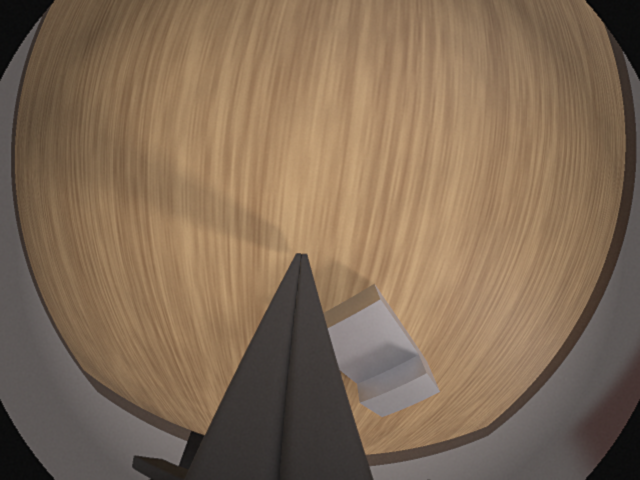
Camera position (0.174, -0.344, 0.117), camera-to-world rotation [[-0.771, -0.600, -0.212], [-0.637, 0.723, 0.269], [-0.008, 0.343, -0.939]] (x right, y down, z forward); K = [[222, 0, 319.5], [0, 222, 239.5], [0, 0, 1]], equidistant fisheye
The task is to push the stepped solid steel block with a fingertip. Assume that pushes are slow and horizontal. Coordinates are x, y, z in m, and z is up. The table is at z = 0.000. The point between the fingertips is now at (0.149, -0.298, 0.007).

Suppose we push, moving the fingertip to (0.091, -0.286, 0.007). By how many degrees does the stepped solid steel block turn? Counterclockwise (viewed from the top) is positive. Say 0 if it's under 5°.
0
